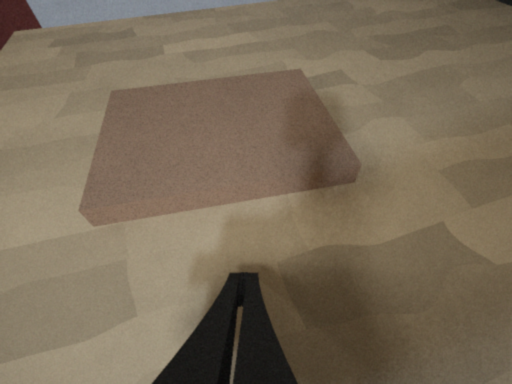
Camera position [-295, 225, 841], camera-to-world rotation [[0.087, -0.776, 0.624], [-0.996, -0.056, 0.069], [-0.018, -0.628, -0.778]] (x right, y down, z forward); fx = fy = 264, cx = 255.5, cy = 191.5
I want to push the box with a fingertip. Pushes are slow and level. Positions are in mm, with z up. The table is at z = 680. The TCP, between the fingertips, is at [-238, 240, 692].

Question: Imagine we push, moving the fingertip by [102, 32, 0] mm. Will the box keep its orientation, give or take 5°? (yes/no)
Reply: yes
